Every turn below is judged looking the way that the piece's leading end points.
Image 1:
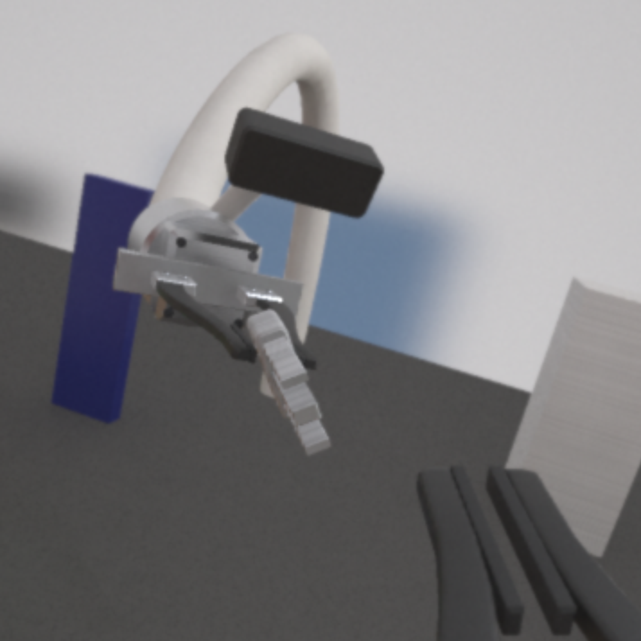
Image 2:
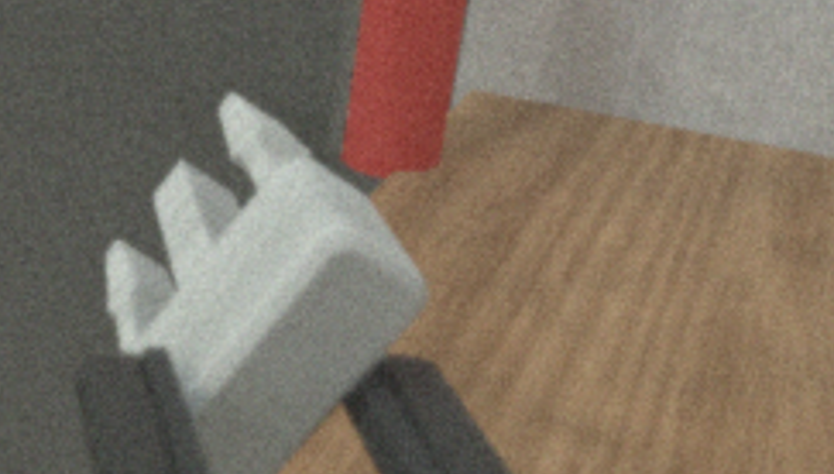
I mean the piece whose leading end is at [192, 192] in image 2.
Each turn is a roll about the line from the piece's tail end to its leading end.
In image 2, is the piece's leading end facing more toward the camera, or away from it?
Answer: Away
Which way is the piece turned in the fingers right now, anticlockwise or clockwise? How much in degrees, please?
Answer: 31.9° clockwise
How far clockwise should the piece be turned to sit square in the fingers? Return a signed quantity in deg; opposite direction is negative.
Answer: -31.9
